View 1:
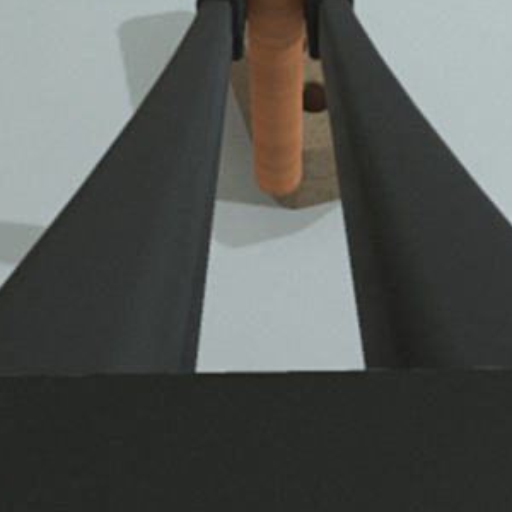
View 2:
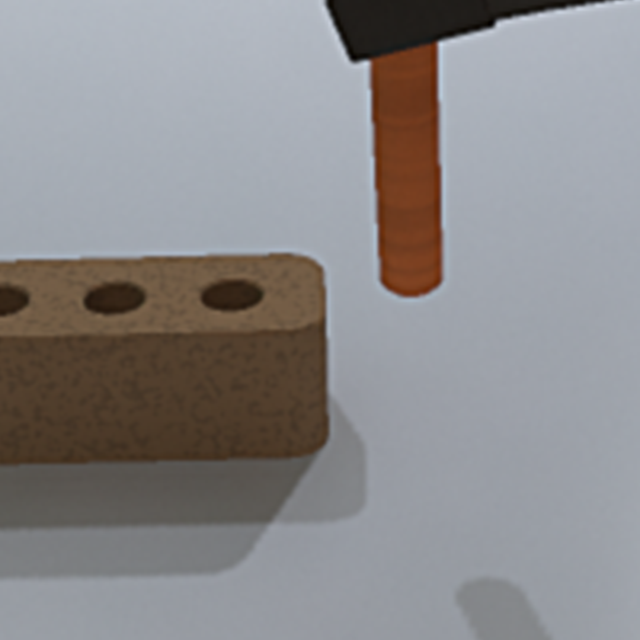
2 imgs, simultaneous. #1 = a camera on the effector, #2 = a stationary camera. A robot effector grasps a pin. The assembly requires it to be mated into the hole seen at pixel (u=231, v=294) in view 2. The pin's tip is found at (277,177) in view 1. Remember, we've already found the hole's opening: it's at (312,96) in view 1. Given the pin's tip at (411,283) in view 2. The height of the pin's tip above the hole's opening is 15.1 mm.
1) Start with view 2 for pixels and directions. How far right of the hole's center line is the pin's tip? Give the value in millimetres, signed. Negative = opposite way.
34.2
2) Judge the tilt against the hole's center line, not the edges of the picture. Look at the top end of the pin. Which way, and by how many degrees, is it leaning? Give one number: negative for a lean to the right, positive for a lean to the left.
+2°
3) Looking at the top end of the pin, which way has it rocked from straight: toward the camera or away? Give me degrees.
Toward the camera, 5°
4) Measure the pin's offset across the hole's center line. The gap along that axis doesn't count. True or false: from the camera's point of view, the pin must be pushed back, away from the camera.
True
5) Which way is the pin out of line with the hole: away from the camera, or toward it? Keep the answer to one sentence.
It is out of line toward the camera.
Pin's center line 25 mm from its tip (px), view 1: (276,110)
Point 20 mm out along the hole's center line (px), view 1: (320,50)
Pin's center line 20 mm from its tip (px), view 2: (408,190)
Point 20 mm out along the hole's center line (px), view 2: (227,204)
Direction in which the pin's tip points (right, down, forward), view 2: [0.07, 0.84, 0.54]
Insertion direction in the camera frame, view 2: [0.03, 0.89, 0.46]
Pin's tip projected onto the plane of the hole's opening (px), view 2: (411,354)
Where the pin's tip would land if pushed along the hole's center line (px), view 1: (272,212)
